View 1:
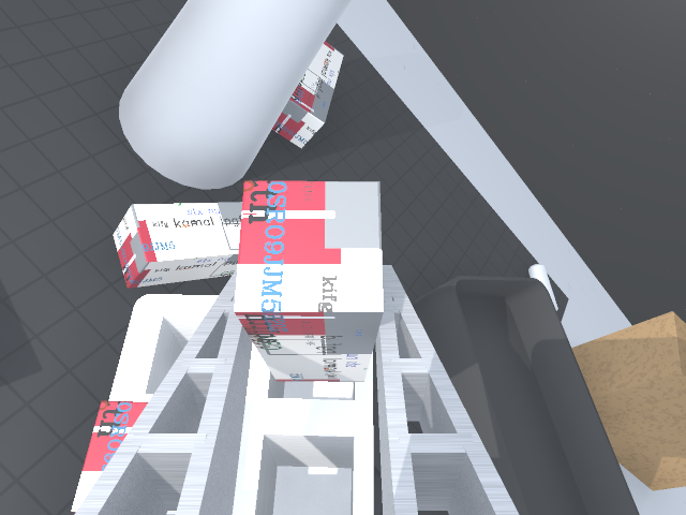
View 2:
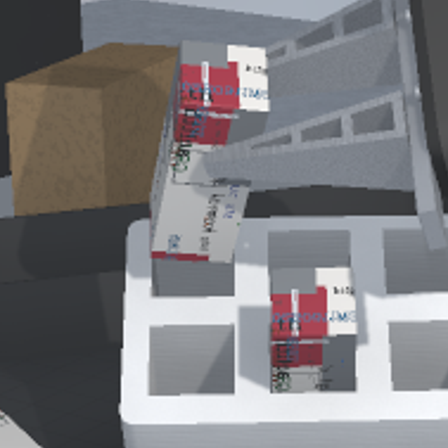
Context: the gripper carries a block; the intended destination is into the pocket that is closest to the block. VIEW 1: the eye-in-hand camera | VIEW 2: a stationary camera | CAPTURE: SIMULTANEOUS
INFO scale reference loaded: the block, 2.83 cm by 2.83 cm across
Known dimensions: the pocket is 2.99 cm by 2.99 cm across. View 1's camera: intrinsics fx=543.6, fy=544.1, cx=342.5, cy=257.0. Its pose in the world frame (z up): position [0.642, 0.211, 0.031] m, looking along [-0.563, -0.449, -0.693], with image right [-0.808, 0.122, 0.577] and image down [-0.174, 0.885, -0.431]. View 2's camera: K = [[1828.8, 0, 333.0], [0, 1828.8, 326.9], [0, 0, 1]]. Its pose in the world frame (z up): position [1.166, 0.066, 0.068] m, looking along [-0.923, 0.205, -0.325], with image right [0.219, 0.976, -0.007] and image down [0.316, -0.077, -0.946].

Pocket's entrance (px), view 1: (313, 358)
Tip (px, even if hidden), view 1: (321, 339)
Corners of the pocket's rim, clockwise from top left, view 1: (275, 319), (356, 321), (354, 400), (267, 397)
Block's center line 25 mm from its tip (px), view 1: (319, 318)
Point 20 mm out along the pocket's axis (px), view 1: (310, 334)
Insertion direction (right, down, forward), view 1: [0.00, 0.55, 0.84]
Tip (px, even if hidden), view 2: (189, 231)
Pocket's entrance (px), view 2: (193, 264)
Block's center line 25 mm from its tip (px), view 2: (199, 185)
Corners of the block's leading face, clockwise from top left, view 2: (151, 198), (226, 205), (228, 263), (151, 257)
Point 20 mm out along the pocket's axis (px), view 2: (190, 229)
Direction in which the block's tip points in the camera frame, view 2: [-0.20, 0.59, 0.78]
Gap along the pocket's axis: 15.1 mm
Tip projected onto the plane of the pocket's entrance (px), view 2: (191, 257)
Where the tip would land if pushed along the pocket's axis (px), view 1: (322, 356)

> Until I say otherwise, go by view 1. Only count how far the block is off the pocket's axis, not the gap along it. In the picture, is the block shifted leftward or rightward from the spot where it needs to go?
It's shifted rightward.

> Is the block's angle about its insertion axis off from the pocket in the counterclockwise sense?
Yes.

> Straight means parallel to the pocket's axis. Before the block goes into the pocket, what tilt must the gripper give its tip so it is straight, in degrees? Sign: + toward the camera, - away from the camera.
+11°

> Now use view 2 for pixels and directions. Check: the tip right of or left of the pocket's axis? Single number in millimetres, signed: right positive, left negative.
-0.4

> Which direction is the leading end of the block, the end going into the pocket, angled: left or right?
left

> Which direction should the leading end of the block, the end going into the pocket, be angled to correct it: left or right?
right
